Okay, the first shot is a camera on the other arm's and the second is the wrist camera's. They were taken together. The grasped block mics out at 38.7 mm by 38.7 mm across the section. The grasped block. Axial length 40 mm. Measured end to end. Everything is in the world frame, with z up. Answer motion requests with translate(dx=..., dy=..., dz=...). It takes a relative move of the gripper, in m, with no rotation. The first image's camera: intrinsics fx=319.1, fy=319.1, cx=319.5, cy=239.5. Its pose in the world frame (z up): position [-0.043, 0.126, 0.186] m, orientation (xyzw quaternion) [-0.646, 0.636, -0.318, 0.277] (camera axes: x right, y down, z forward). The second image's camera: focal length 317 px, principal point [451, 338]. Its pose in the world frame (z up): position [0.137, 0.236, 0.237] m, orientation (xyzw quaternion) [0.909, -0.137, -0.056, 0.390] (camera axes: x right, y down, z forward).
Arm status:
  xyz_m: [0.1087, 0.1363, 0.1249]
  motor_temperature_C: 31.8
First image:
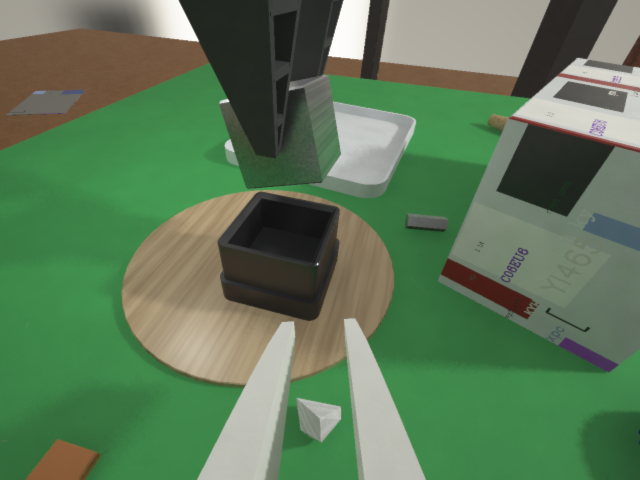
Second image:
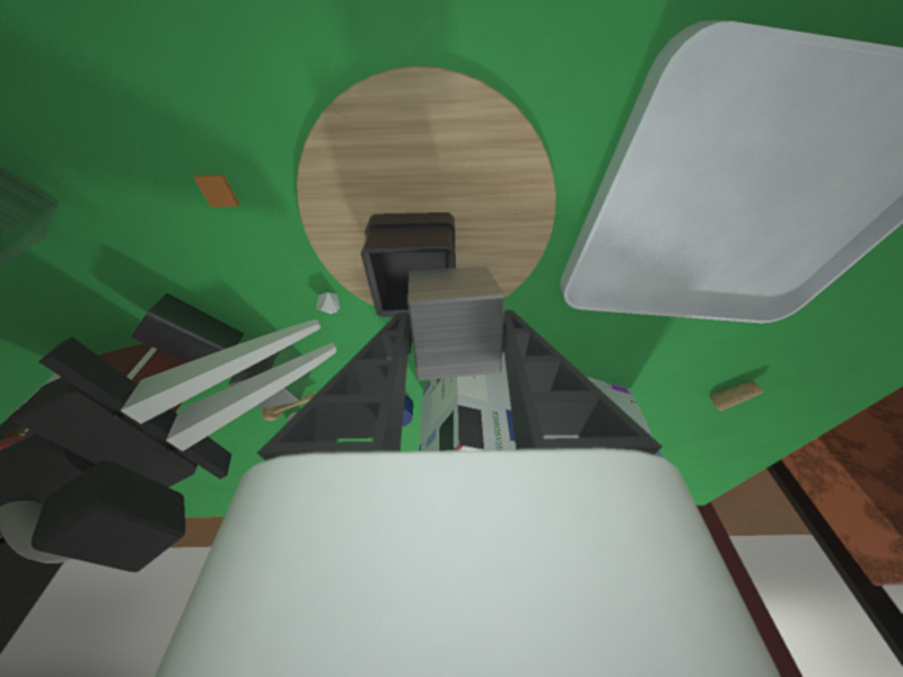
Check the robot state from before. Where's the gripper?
[0.1087, 0.1363, 0.1249]
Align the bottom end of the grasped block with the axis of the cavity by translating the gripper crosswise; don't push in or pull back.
translate(dx=-0.0215, dy=0.0054, dz=0.0000)
